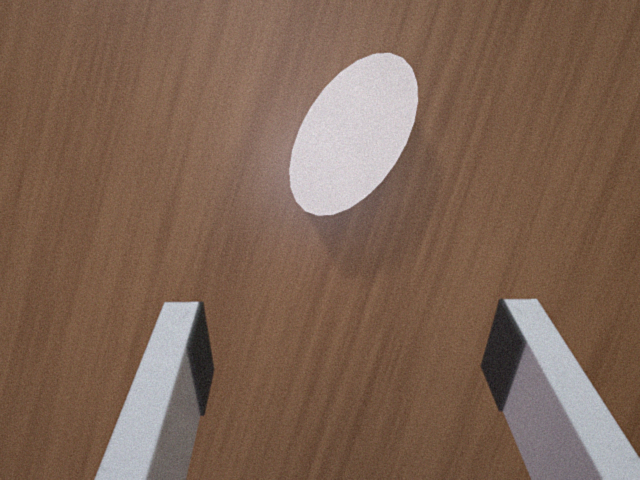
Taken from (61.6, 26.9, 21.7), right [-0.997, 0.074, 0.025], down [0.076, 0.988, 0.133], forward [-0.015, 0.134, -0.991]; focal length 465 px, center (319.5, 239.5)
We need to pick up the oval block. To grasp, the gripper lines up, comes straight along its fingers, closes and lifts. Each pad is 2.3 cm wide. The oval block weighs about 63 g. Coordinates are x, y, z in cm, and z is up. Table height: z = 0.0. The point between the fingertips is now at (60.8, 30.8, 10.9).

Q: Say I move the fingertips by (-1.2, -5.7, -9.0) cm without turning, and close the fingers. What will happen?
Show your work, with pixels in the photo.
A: Open fingertips: (268, 130) and (430, 130)
Their height above the table: 1.9 cm
Way in: clear.
The fingers overlap it by 2.1 cm from their tips.
Width at the pads: 4.9 cm
Once gripped, the pads press on it head-on.
Weight: about 63 g
Center of mass: (349, 139)
The pads can hold that.
Answer: It's held firmly, and lifts cleanly.

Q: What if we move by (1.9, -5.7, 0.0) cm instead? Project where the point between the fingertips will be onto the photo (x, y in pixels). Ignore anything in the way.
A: (248, 100)

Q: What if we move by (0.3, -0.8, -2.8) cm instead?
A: (328, 279)

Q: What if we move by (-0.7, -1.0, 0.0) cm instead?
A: (378, 294)

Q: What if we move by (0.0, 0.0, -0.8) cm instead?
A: (347, 324)

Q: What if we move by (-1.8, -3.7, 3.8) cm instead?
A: (472, 173)

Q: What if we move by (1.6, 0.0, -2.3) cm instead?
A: (288, 313)

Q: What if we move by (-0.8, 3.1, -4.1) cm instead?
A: (368, 379)
